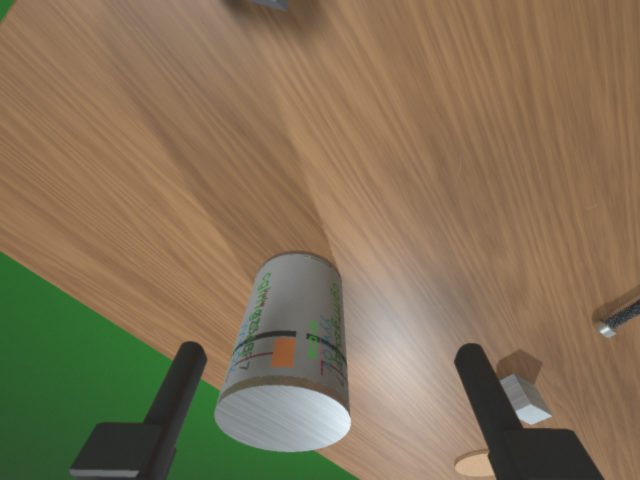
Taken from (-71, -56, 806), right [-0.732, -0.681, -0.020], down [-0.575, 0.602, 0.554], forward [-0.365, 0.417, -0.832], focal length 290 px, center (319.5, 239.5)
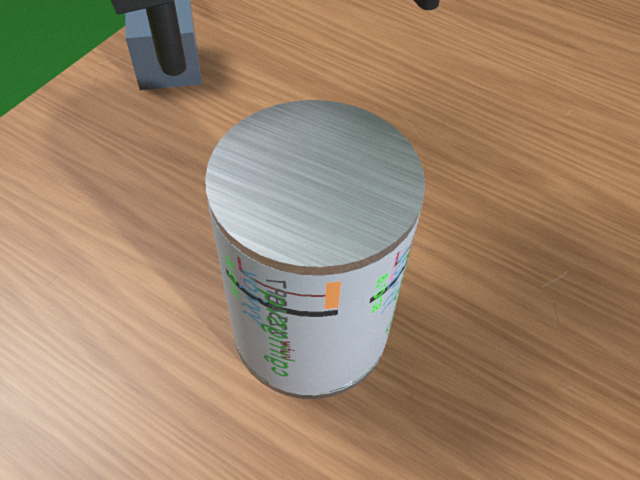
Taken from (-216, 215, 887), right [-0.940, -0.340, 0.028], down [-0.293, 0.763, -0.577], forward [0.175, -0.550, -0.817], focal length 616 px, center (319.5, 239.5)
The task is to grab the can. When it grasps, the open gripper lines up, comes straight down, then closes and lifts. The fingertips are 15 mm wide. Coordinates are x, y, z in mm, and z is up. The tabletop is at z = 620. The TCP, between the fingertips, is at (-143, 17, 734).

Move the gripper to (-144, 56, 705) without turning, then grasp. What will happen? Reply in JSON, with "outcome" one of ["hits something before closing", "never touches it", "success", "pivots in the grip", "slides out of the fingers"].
{"outcome": "slides out of the fingers"}

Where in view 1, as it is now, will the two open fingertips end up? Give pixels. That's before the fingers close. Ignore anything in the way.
(189, 338) and (373, 339)

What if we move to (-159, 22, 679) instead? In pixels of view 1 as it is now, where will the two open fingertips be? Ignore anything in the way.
(258, 287) and (428, 287)

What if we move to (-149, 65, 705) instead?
(190, 349) and (368, 350)
